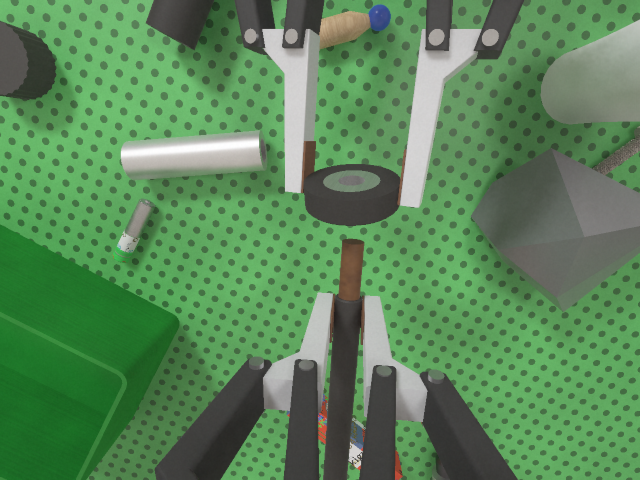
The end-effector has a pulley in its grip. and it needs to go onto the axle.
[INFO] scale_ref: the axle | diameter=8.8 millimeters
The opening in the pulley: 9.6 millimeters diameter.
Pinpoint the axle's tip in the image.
(353, 241)
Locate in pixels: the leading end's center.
(352, 204)
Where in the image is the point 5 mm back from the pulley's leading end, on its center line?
(351, 192)
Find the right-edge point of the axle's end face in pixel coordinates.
(364, 242)
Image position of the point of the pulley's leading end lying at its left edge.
(305, 204)
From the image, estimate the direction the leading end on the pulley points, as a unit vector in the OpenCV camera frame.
[0.05, 0.86, 0.52]
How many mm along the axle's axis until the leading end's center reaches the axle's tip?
15 mm
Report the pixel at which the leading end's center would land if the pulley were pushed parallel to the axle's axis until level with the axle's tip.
(349, 243)
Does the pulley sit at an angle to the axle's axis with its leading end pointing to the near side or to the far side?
Far side
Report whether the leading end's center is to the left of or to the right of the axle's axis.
Left
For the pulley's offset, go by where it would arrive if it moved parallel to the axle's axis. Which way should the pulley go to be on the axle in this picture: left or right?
right
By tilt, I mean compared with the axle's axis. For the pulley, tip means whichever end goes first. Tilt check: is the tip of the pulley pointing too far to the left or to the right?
right
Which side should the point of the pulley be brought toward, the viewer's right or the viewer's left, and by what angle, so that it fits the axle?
The viewer's left, 5°
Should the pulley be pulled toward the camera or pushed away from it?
pushed
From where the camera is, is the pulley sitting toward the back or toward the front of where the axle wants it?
front
